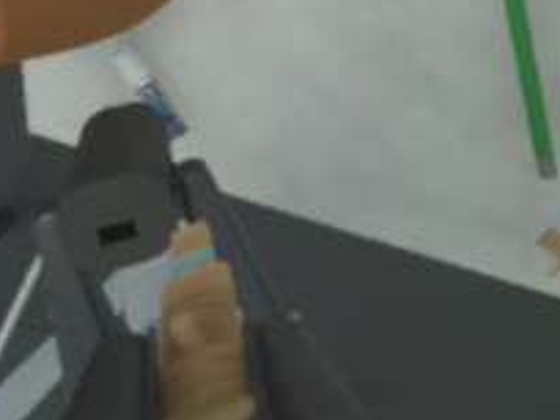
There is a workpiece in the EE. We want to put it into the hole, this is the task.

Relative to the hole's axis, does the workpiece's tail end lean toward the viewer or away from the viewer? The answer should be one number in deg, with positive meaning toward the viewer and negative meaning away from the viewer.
-1.2
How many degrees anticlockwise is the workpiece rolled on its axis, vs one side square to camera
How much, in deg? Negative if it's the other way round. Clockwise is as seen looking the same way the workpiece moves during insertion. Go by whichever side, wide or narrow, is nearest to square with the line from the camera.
+21.5
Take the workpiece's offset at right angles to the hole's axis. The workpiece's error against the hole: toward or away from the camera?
Toward
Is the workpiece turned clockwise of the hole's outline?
No.
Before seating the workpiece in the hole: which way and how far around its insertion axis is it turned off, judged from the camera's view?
counterclockwise 10.8°
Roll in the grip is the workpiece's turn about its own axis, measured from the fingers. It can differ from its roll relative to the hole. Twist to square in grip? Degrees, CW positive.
+21.4°
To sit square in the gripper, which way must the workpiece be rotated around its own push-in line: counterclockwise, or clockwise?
It must be rotated clockwise, by 21.4 degrees.
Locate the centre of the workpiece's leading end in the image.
[190, 233]
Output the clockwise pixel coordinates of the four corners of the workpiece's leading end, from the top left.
[171, 234], [203, 219], [210, 232], [178, 247]
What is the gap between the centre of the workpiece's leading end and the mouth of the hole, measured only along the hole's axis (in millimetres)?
10.0
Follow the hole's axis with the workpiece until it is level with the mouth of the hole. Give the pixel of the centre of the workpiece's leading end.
[187, 208]
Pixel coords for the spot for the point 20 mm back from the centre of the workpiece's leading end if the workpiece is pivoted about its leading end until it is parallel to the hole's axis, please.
[198, 297]
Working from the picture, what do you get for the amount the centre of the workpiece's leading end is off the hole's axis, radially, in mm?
14.6
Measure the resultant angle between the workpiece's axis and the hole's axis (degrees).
1.6
